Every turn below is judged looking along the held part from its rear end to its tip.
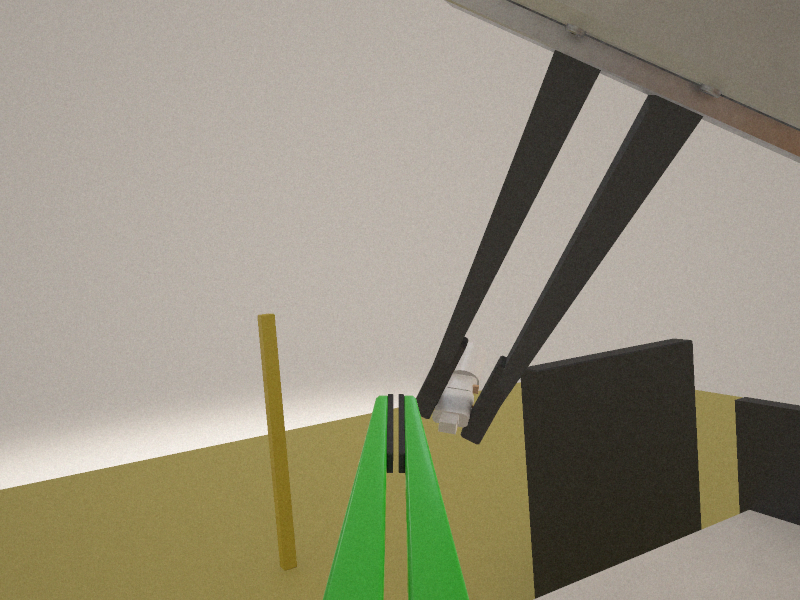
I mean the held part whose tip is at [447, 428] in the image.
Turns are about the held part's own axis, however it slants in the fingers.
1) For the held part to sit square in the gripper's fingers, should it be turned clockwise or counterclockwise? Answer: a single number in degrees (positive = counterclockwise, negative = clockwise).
19
